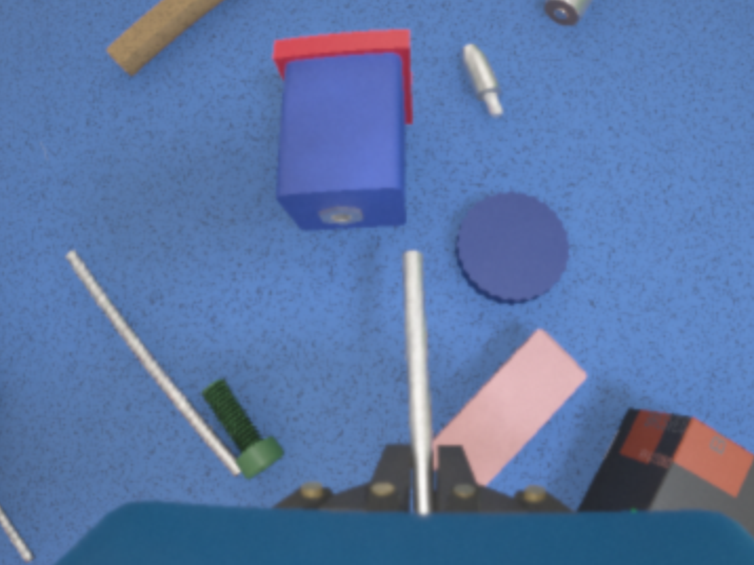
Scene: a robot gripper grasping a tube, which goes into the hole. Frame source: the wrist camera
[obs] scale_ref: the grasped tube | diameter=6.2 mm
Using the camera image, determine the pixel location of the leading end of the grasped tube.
(412, 255)

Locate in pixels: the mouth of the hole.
(341, 217)

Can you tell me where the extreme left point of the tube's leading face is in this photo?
(401, 255)

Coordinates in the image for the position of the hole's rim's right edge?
(351, 217)

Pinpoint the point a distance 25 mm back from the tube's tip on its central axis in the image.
(416, 337)

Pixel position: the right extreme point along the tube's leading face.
(422, 255)

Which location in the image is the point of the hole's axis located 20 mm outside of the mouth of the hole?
(341, 274)

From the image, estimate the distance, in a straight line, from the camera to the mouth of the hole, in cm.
18.2 cm

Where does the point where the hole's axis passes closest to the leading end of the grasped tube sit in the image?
(341, 273)

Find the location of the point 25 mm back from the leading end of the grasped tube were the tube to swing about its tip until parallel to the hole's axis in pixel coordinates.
(413, 340)

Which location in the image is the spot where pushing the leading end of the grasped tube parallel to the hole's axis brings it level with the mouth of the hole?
(411, 193)

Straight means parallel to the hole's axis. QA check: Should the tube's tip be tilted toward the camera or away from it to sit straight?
The tip should be tilted 10° toward the camera.

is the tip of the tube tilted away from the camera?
yes

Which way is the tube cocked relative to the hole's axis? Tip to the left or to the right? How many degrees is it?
left, 1°

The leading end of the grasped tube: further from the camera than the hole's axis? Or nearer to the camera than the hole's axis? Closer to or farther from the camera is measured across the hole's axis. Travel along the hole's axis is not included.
nearer

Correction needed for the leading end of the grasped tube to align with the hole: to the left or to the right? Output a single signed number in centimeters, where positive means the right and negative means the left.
-2.21

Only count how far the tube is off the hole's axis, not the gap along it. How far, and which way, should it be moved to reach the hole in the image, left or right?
22.1 mm left
